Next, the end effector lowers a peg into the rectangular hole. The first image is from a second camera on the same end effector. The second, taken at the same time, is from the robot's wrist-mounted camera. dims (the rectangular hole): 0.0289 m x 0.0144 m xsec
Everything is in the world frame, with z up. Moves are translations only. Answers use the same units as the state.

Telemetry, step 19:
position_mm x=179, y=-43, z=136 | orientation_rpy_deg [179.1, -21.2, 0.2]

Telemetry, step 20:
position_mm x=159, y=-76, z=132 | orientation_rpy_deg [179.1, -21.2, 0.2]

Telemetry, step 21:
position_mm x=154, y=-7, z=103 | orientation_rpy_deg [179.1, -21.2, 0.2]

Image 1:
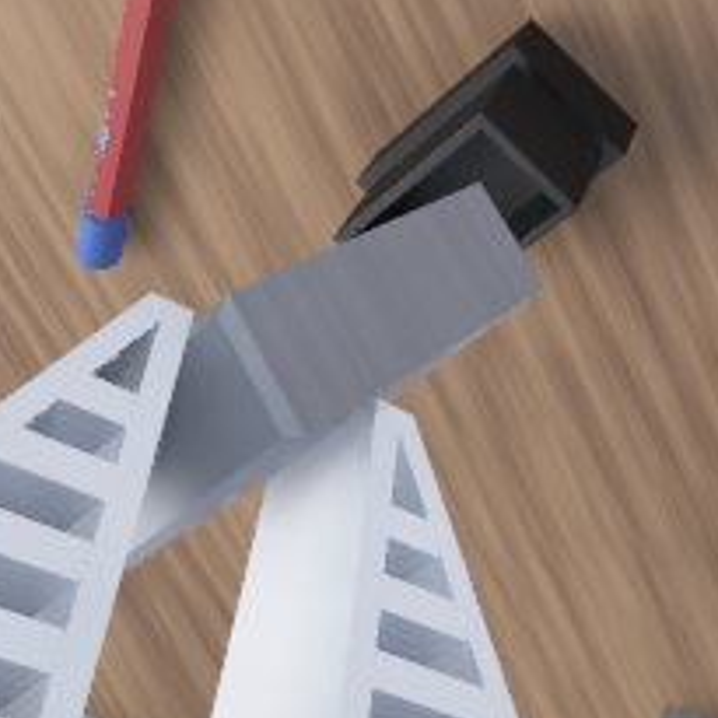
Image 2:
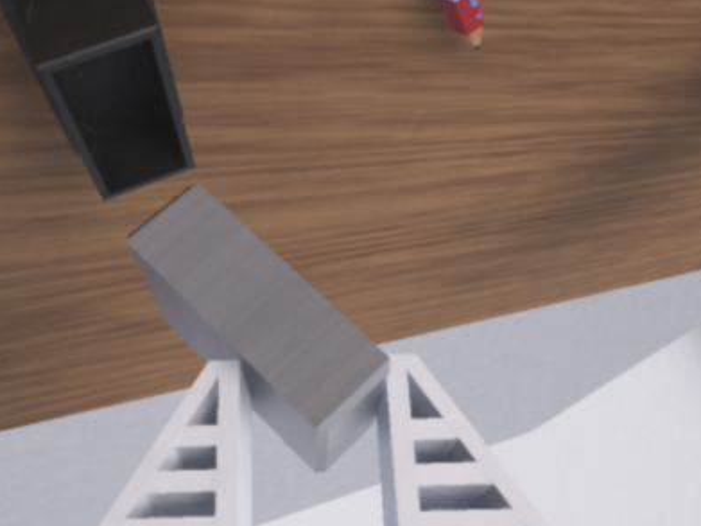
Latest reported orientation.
[179.1, -21.2, 0.2]

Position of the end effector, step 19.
x=179, y=-43, z=136
